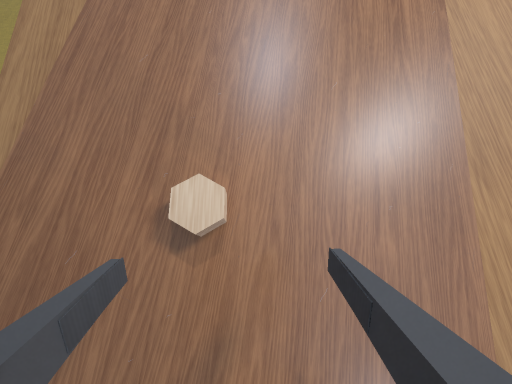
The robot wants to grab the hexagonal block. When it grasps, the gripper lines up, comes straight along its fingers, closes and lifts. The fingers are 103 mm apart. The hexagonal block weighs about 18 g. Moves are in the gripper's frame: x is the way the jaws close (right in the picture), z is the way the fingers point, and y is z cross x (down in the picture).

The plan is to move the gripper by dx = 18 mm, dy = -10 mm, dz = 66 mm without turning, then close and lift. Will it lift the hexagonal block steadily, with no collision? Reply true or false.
false
